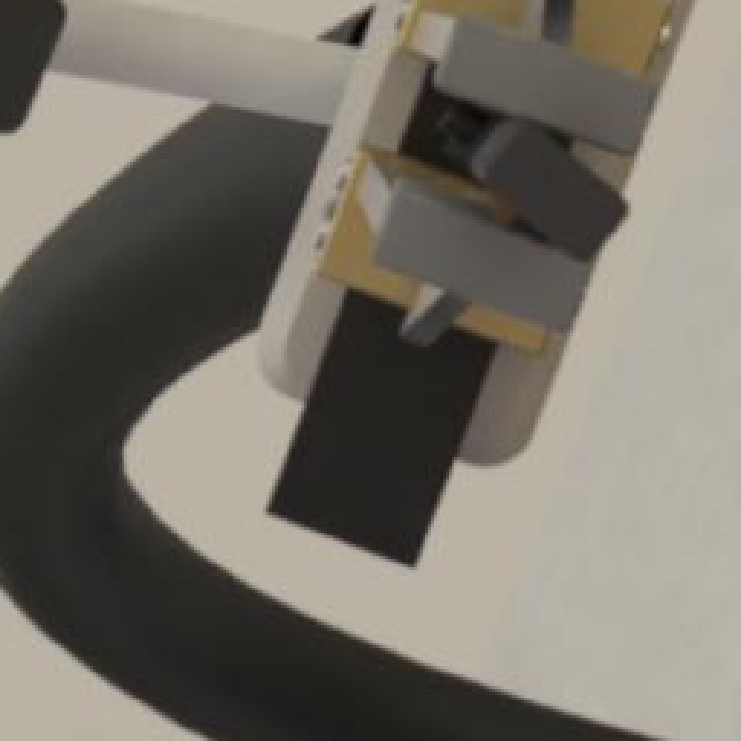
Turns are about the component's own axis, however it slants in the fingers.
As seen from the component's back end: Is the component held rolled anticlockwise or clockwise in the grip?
Anticlockwise
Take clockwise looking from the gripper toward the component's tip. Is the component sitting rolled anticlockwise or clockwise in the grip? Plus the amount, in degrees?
20 degrees anticlockwise
